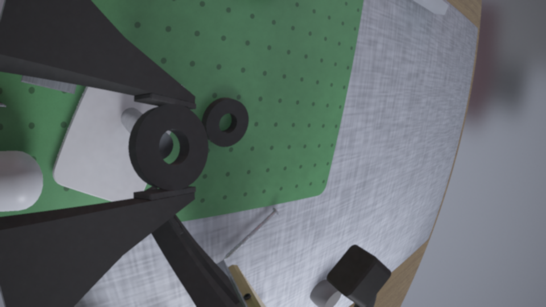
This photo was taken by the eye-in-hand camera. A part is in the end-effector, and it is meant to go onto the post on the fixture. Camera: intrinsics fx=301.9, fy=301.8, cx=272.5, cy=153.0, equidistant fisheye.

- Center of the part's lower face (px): x=165, y=147
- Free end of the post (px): x=159, y=146
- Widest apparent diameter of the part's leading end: 82 px
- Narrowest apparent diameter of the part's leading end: 70 px
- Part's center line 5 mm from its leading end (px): x=171, y=147
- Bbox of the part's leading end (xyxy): [128, 106, 198, 188]
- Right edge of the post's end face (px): x=173, y=142
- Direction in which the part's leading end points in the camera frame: [-0.77, 0.00, 0.64]
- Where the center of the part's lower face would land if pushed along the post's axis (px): x=160, y=143
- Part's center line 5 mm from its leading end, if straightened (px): x=169, y=151
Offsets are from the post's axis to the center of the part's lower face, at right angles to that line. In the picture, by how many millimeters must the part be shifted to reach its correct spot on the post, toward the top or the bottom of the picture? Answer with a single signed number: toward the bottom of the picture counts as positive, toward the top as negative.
+1.1 mm
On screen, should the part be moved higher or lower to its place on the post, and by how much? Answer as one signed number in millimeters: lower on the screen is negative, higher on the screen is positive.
-1.1 mm
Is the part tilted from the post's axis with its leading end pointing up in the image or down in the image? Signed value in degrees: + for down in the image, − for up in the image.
15
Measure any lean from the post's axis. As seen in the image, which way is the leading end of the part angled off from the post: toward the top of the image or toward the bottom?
bottom
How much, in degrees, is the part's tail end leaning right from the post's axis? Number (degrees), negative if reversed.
14
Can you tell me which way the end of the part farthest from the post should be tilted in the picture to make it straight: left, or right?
Left
